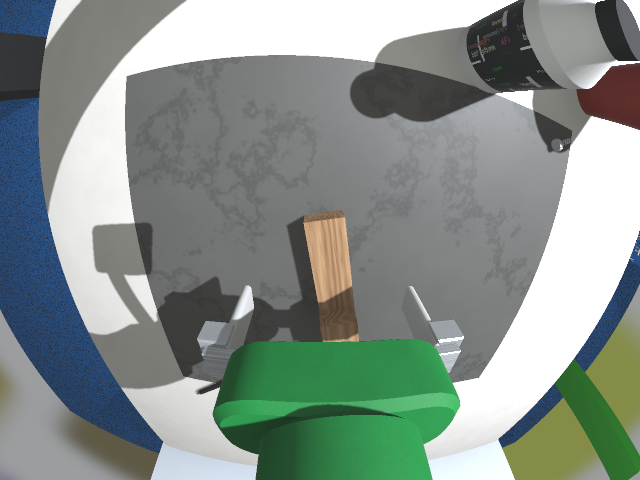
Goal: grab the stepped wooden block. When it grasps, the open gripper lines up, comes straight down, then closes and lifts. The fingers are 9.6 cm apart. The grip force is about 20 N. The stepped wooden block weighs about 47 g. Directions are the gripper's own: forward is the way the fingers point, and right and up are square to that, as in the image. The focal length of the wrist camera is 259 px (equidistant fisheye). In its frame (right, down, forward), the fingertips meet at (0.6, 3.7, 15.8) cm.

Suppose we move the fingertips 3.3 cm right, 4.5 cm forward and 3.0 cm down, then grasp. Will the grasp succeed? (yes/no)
yes

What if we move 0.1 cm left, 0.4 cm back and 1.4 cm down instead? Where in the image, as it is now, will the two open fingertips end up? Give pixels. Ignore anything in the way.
(253, 317) and (399, 317)

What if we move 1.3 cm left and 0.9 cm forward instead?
(236, 289) and (380, 291)

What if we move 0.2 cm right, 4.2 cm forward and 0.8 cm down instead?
(267, 274) and (388, 275)
